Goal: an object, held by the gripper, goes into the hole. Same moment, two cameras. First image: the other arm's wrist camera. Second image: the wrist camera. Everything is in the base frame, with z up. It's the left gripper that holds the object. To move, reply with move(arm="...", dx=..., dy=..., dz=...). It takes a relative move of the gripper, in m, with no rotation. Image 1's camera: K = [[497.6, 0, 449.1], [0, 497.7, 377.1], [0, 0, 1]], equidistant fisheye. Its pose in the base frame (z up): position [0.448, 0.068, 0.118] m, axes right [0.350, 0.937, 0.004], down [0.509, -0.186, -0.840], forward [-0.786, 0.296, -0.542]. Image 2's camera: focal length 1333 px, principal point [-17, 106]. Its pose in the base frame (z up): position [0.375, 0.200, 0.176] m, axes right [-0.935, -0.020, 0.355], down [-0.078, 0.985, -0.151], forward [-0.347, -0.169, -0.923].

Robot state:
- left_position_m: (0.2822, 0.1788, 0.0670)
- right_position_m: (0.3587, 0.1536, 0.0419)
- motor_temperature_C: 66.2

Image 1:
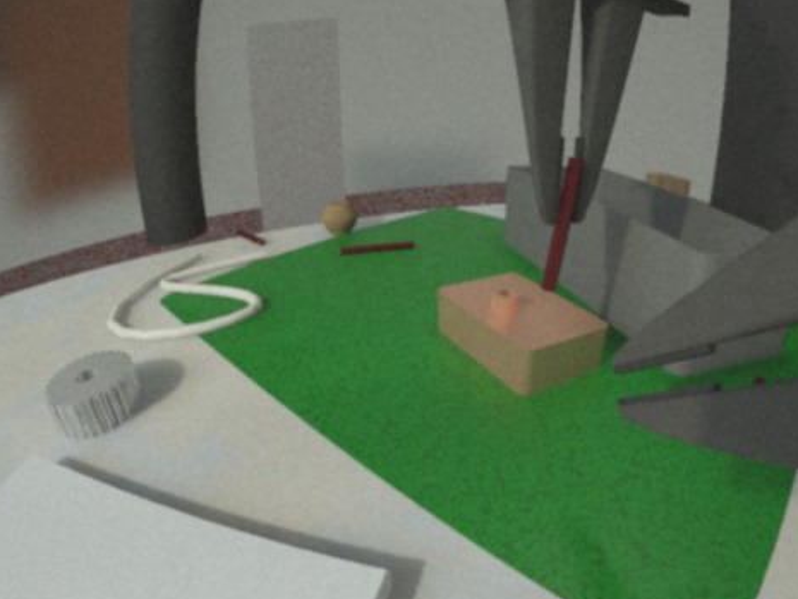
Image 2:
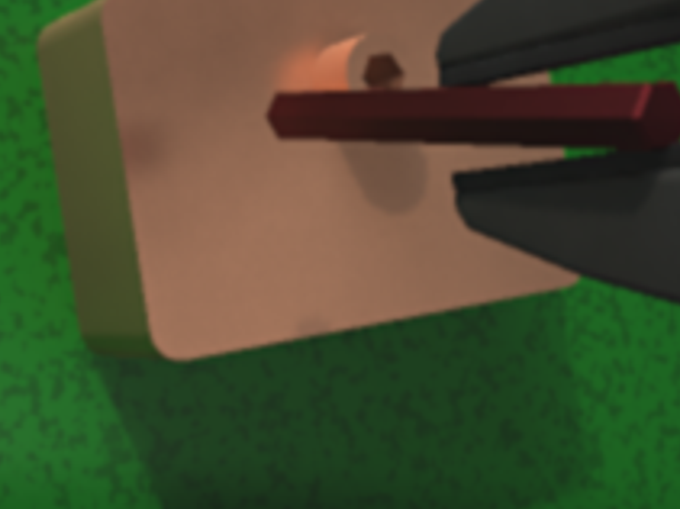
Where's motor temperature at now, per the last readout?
66.2 C
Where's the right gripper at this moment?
(0.3587, 0.1536, 0.0419)
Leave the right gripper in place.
move(arm="right", dx=0.0000, dy=0.0000, dz=0.0000)
